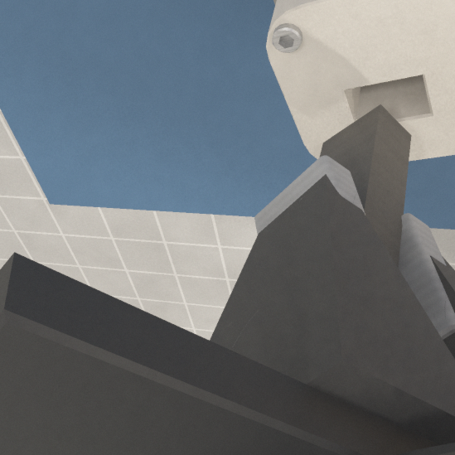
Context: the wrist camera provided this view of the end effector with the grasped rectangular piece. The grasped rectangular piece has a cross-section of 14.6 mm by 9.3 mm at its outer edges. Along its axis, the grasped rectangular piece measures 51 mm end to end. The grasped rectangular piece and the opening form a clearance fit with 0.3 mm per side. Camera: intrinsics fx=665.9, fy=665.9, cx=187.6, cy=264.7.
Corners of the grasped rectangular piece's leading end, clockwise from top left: (323, 142), (380, 104), (411, 135), (352, 170)

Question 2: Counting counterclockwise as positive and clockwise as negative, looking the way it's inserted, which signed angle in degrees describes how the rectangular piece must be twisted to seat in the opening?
-27°

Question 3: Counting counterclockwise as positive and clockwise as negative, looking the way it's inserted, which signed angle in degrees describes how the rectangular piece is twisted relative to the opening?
27°
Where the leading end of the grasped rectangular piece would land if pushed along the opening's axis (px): (369, 111)
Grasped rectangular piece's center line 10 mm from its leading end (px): (360, 171)

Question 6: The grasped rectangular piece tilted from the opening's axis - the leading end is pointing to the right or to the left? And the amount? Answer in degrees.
Right, 2 deg
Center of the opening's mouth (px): (387, 103)
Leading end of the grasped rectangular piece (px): (366, 139)
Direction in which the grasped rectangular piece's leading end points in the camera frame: [0.27, -0.73, 0.63]
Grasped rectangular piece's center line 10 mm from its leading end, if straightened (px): (361, 175)

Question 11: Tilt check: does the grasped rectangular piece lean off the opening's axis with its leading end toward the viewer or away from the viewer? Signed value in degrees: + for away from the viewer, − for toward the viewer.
6

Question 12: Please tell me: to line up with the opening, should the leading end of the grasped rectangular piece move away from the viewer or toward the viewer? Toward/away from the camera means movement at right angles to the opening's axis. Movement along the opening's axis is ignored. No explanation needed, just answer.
Toward

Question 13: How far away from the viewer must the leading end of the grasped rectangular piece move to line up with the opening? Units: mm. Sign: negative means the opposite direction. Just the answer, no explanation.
-2.4
